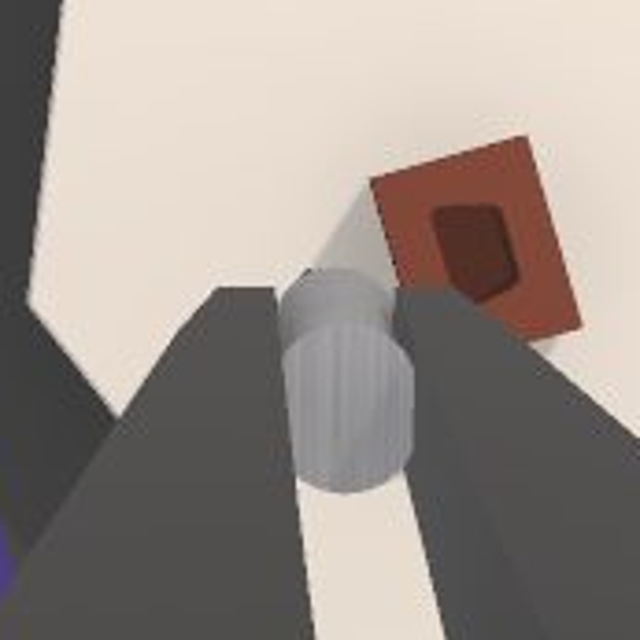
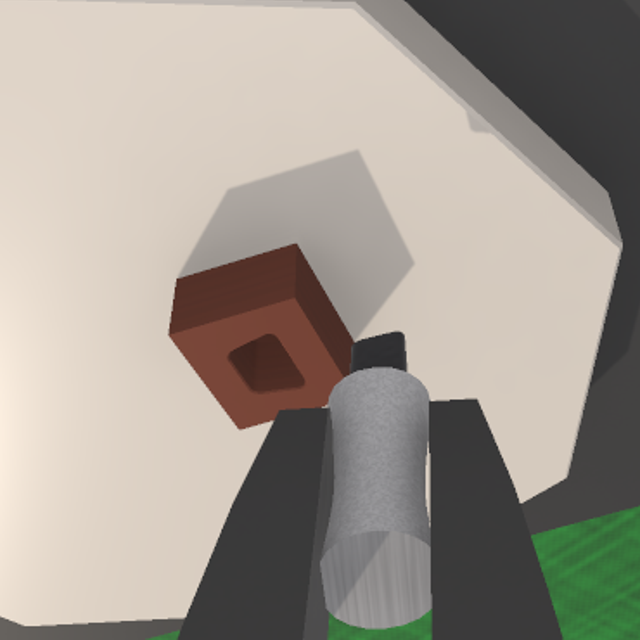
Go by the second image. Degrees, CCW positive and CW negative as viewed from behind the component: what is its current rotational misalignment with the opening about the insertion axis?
-16°

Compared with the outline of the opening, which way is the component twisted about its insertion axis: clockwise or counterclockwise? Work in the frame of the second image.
It's twisted clockwise.

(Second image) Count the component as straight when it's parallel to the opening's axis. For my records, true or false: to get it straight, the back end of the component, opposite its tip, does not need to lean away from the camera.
False

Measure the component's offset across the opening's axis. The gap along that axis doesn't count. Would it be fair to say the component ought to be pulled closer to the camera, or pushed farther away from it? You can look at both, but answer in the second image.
pushed

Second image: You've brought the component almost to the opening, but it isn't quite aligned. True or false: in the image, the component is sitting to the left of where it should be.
False

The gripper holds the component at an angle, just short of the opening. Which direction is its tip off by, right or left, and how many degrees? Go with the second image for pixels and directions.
Right, 2 degrees

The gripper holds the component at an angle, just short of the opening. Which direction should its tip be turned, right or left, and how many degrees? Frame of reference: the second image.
Left, 2 degrees

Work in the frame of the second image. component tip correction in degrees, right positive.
-2
